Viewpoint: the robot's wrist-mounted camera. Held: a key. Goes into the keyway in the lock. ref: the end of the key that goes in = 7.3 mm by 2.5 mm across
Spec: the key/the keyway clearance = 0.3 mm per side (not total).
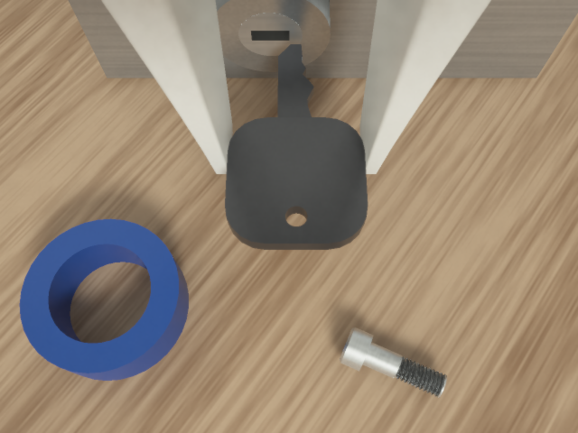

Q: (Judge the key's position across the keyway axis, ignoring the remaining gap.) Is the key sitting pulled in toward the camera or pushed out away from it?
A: Pushed out away from the camera, 2 mm.
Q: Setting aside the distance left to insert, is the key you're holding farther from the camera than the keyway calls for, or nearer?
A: Farther
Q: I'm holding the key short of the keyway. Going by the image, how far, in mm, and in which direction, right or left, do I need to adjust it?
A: 5 mm, left
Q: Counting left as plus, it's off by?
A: -5 mm
